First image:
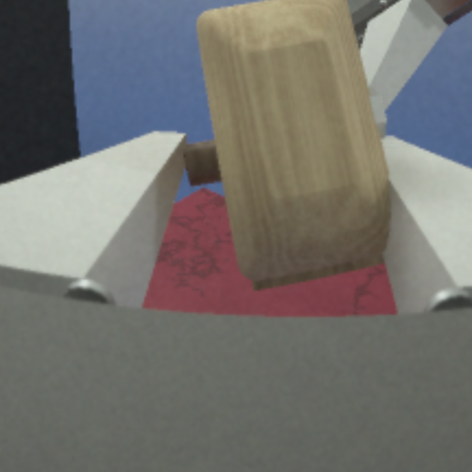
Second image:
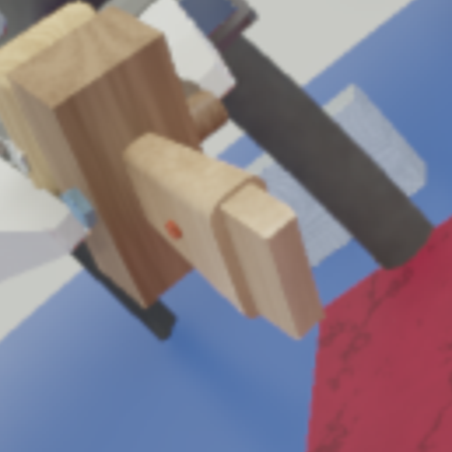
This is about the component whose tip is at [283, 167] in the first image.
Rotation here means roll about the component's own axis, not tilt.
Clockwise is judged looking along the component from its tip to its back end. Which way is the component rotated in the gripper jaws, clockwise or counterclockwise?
Clockwise
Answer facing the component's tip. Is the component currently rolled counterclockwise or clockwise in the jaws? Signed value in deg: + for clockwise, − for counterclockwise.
+12
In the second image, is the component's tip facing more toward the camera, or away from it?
Toward
